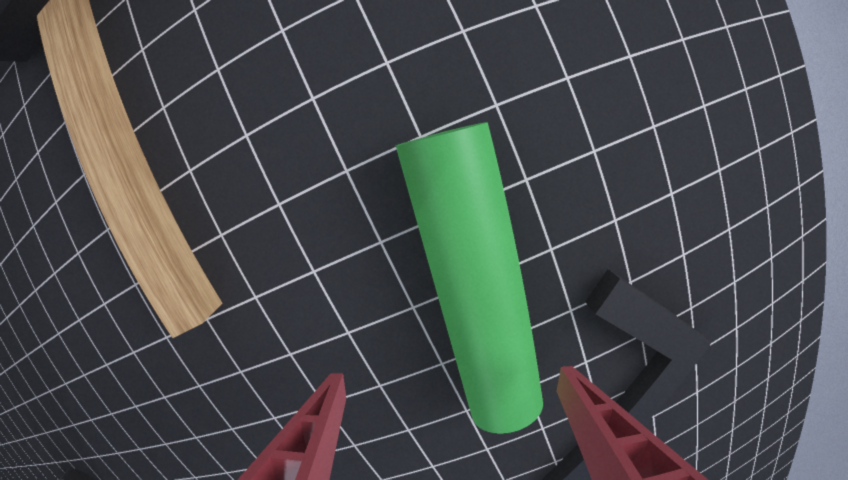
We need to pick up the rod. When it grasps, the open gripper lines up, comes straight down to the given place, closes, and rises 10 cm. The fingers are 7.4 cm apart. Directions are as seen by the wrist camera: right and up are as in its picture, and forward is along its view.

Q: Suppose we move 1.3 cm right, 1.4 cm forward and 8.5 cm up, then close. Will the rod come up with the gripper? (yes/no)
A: yes

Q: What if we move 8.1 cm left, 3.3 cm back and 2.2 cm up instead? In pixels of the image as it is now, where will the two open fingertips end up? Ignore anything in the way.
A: [90, 324] and [292, 342]

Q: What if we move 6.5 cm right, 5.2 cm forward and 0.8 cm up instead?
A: [505, 330] and [643, 320]
